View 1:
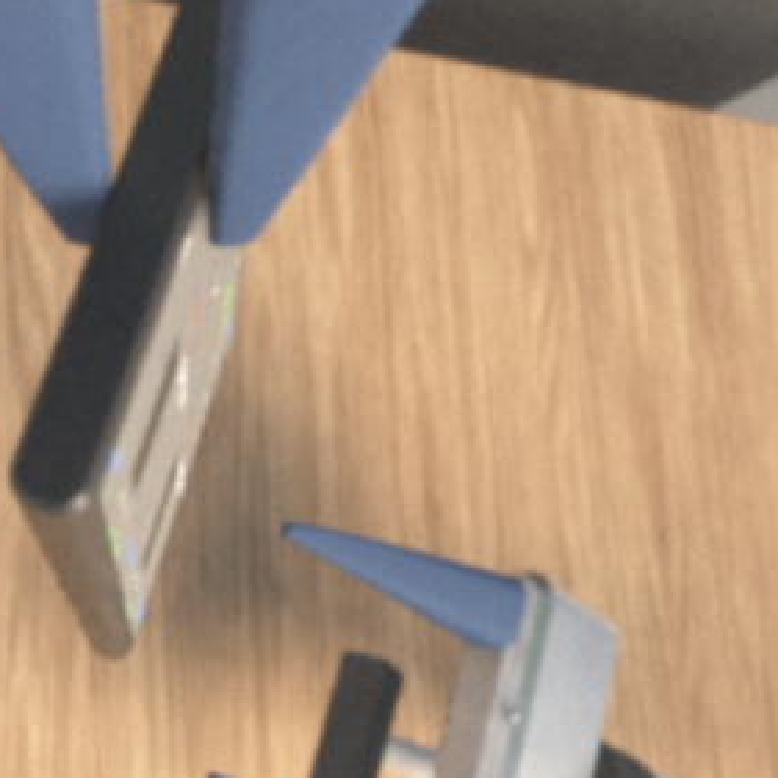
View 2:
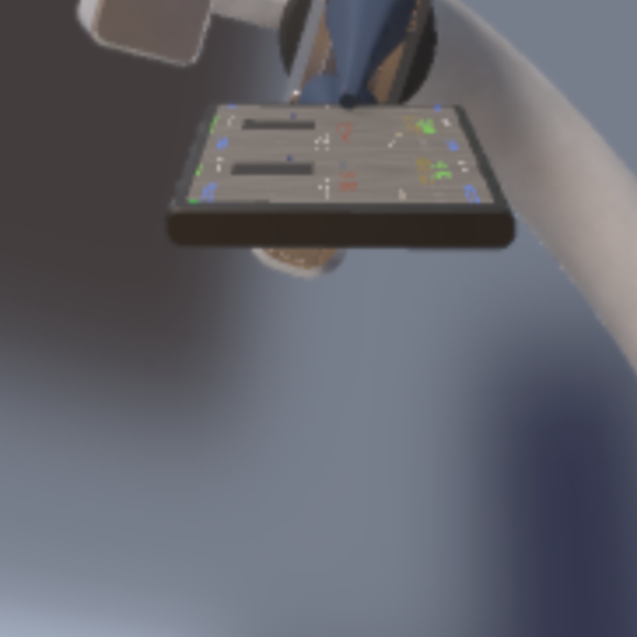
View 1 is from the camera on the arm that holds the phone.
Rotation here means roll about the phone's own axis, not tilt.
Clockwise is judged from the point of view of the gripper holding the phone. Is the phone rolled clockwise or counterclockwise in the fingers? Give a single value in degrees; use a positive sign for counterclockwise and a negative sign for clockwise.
-18
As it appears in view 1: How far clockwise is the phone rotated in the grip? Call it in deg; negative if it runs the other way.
18
